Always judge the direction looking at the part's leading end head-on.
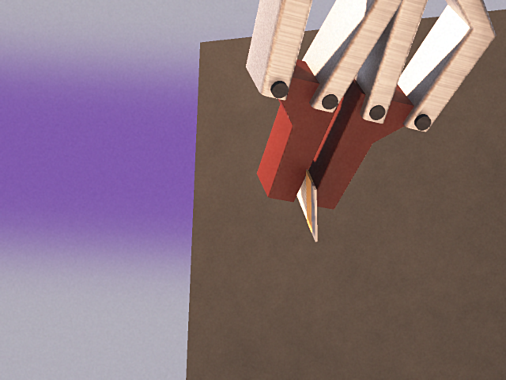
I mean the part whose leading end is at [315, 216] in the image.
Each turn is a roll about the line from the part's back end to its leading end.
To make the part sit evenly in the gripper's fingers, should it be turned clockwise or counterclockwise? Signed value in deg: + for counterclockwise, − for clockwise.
-24.4
